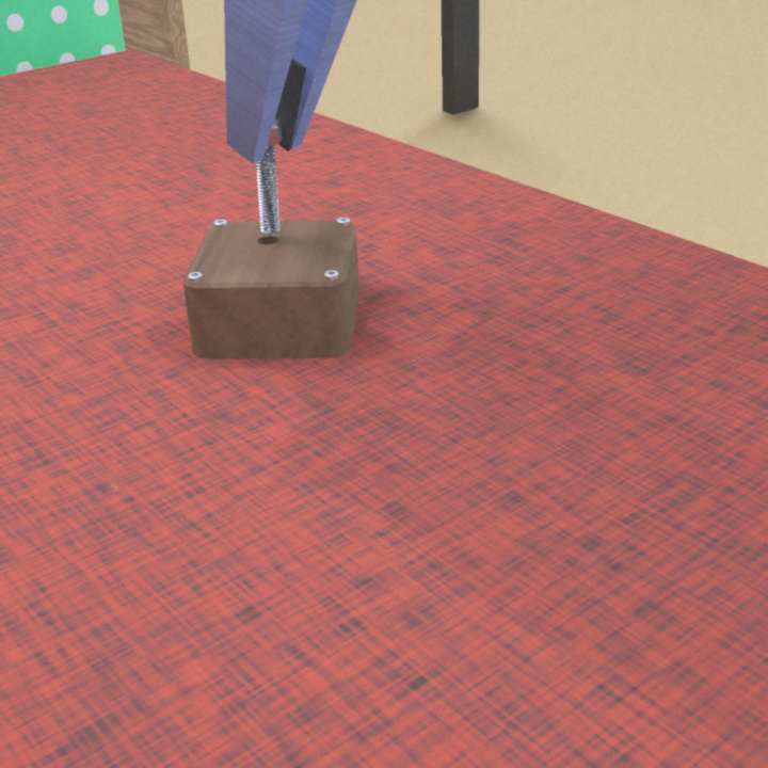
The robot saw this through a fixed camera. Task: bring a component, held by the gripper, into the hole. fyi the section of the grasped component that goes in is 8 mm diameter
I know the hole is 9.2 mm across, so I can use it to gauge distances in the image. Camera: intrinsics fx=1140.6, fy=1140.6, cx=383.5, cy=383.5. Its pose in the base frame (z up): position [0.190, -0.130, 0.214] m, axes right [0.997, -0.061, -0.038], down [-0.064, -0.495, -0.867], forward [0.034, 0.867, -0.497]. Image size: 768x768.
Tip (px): (270, 230)
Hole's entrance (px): (268, 240)
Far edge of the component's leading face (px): (269, 226)
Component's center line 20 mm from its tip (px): (267, 184)
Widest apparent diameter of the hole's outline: 22 px
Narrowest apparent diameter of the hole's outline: 8 px
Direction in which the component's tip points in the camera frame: [0.00, 0.85, 0.53]
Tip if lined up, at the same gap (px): (267, 229)
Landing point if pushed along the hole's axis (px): (271, 241)
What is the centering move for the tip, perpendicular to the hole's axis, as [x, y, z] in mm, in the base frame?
[-1.3, 1.2, 0.0]
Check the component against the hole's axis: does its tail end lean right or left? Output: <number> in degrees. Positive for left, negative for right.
-2
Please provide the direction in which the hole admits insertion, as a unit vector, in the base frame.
[0.00, 0.00, -1.00]
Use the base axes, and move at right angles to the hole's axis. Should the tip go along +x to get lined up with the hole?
No
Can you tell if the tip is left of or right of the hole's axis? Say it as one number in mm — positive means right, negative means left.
1.2
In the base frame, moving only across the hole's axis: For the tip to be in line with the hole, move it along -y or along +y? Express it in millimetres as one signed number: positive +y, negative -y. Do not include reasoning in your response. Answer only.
1.2
